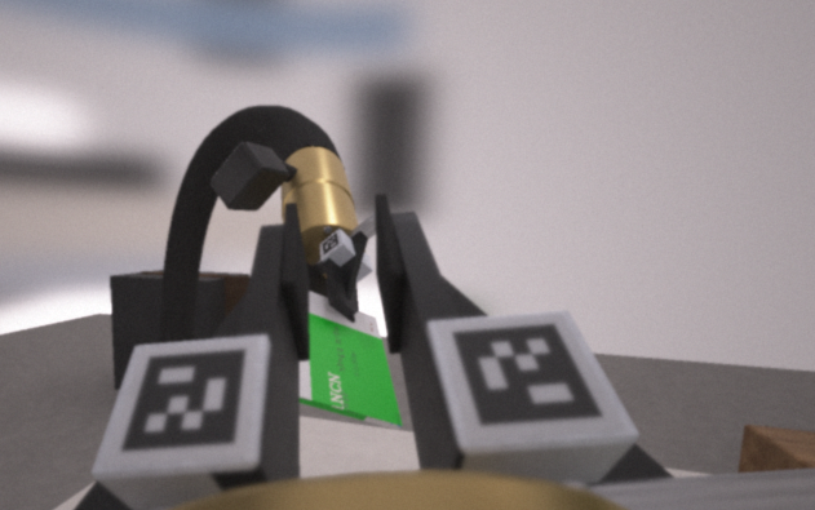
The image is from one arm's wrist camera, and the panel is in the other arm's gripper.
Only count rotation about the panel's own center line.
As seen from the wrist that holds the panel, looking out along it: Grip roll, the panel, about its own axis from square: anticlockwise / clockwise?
clockwise
